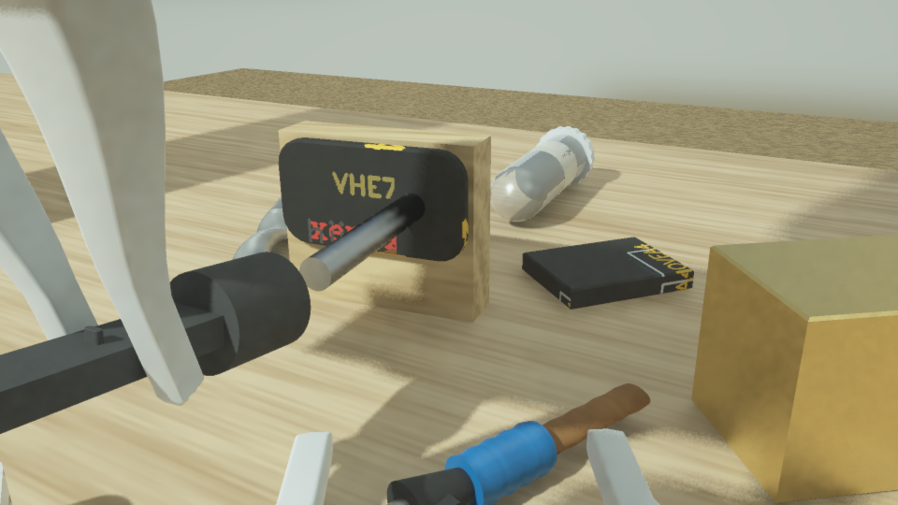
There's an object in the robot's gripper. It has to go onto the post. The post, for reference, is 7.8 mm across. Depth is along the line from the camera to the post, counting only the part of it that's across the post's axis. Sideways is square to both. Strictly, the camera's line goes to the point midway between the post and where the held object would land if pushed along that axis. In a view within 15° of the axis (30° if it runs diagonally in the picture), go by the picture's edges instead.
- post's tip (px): x=315, y=274
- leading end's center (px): x=273, y=298
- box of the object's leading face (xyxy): [238, 251, 311, 344]
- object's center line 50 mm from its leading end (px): x=18, y=386
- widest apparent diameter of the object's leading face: 96 px
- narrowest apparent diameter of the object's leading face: 70 px
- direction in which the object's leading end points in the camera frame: [0.48, -0.18, 0.86]
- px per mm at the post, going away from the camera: 3.7
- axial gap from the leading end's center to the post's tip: 20 mm
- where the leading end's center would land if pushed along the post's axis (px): x=327, y=261
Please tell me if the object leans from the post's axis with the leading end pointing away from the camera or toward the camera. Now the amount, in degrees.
toward, 1 deg
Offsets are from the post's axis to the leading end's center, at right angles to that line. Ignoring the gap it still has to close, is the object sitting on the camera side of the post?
Yes
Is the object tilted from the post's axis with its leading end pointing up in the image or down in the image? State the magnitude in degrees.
down, 11 deg
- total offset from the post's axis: 5 mm
